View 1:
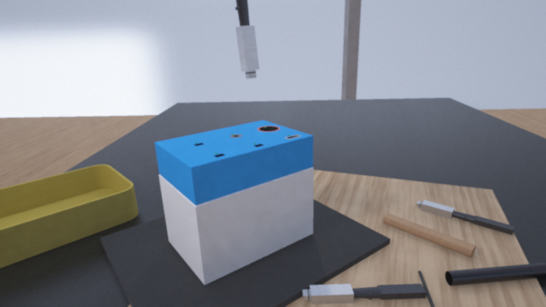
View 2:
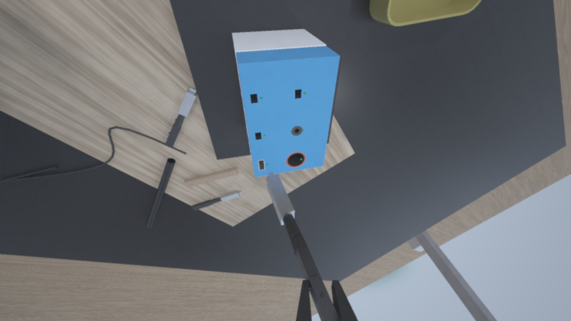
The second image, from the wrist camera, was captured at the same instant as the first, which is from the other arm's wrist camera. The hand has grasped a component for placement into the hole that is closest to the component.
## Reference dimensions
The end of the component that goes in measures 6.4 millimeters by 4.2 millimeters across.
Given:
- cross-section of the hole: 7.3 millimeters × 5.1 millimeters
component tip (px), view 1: (251, 78)
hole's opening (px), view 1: (258, 145)
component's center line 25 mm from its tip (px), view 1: (246, 42)
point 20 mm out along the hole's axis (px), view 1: (257, 120)
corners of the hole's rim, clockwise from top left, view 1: (253, 145), (260, 143), (264, 145), (256, 147)
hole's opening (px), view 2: (258, 136)
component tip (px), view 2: (270, 175)
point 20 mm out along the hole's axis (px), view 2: (261, 150)
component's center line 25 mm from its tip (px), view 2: (281, 203)
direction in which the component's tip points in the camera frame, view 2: [-0.33, -0.62, 0.72]
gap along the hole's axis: 51.4 mm
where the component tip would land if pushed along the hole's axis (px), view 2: (260, 133)
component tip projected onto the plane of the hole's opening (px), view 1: (254, 145)
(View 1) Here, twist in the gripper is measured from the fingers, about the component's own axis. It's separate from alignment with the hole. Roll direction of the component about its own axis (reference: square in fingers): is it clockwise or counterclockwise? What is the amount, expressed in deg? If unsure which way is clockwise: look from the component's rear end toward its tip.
Hard to tell from this view: somewhere between 16° clockwise and 18° counterclockwise. A closer look or another angle would help.
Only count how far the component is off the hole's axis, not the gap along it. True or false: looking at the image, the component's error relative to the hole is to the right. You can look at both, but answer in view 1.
False
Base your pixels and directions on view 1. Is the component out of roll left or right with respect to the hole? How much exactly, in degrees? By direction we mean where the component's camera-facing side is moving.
Can't tell exactly from this view: somewhere between 9° left and 25° right. I'd look again from closer, or from another side.
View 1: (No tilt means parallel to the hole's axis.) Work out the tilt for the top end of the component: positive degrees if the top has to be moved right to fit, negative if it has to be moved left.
+4°
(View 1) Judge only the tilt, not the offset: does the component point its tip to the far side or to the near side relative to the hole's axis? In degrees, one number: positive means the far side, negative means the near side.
-5
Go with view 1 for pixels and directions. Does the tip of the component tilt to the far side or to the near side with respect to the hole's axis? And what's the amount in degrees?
5° to the near side
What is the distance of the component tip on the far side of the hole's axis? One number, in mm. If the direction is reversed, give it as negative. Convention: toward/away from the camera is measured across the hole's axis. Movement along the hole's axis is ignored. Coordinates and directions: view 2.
-2.4
